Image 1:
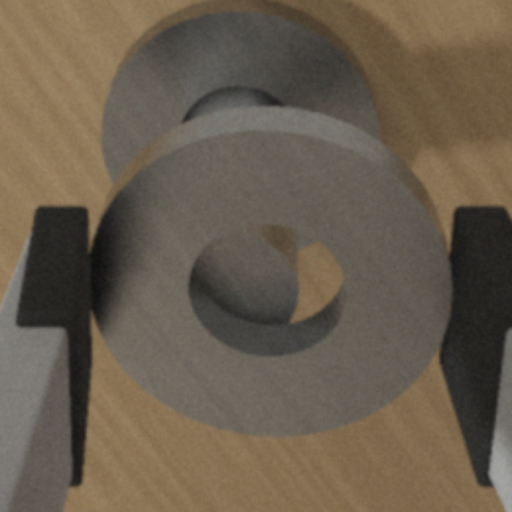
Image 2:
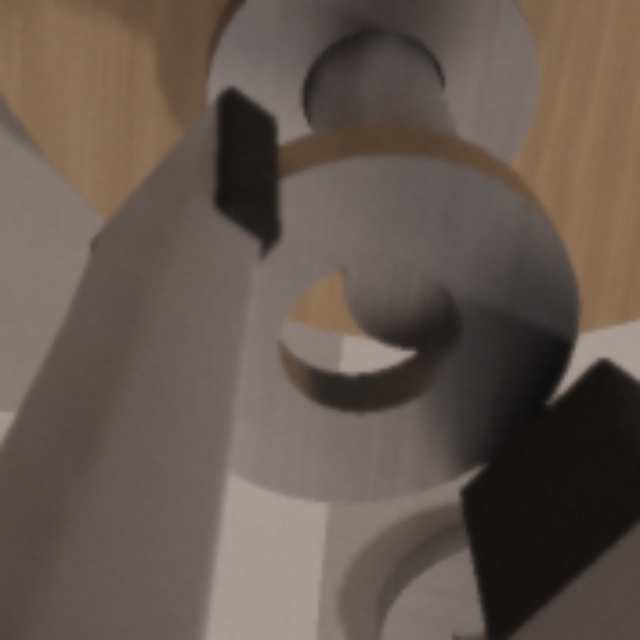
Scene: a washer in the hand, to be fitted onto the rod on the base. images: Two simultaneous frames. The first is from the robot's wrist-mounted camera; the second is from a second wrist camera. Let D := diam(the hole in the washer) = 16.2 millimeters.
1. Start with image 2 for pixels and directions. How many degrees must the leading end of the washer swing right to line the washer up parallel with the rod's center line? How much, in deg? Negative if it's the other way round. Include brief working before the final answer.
Leading end at (360, 301)
10 mm back along its center line: (379, 371)
If it were straight, that would be at (375, 371)
The difference has a component of 4.6 px right
At about 11.8 px/mm, that's 4.6 / 11.8 = 0.4 mm
Its back end leans asin(0.4 / 10) = 2° that way, so its leading end points left
Answer: 2

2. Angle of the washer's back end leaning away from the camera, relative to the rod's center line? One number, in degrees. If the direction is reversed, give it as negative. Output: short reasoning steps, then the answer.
Leading end at (360, 301)
10 mm back along its center line: (379, 371)
If it were straight, that would be at (375, 371)
The difference has a component of 1.1 px farther from the camera
At about 9.4 px/mm, that's 1.1 / 9.4 = 0.1 mm
Its back end leans asin(0.1 / 10) = 1° that way, so its leading end points closer to the camera
Answer: 1
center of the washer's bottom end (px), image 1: (269, 261)
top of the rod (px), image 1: (229, 292)
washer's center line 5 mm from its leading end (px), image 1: (267, 288)
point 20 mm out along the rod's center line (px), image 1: (222, 409)
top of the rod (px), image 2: (426, 284)
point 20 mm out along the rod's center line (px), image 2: (466, 431)
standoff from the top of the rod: 0.9 mm
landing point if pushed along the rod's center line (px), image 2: (359, 296)
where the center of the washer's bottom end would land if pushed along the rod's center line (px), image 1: (269, 257)

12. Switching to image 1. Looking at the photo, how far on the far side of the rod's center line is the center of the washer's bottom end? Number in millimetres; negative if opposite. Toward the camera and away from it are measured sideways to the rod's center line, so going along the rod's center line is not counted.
-4.6

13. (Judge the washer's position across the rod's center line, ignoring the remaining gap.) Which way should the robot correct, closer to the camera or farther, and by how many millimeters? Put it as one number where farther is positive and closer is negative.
+4.6 mm
